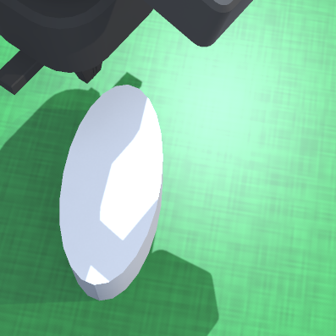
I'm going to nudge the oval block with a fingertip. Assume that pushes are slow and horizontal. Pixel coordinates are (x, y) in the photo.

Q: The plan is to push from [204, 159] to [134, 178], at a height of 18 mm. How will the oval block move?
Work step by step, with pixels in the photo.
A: In the photo, it goes mostly left.
The center of mass is at [114, 189]. Projected to the push's height, it's at [113, 183].
The push's line passes through the center of mass.
Pushing left, through the center of mass, slides it with almost no turn.
Answer: It slides along with almost no turn.
